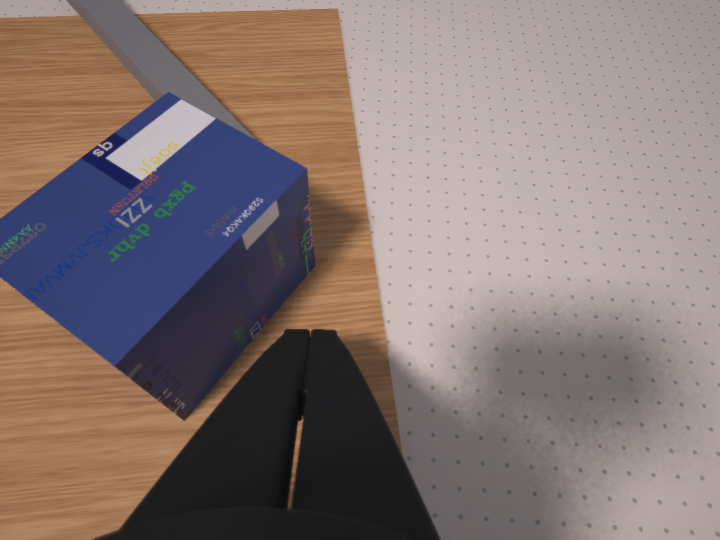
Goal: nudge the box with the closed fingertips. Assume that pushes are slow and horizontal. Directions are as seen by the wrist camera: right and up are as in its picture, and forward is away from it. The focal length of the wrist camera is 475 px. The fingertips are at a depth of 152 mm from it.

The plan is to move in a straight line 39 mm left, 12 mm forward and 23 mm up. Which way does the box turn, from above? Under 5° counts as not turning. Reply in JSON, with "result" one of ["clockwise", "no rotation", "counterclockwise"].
{"result": "no rotation"}
